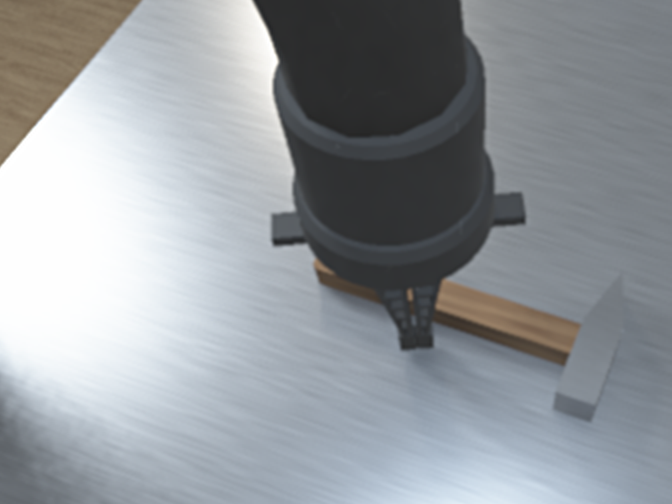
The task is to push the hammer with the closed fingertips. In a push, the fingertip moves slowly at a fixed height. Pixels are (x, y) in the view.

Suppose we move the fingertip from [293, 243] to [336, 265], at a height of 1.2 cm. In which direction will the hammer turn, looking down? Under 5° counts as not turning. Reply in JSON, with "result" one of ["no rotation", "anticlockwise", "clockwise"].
{"result": "no rotation"}
